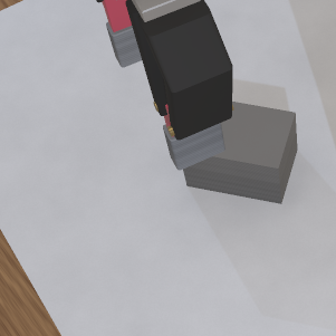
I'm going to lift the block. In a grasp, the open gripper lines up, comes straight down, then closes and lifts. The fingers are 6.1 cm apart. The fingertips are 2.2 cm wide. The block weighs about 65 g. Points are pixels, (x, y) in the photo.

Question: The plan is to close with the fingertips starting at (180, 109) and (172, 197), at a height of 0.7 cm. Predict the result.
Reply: A finger catches its edge, and pushes it aside.
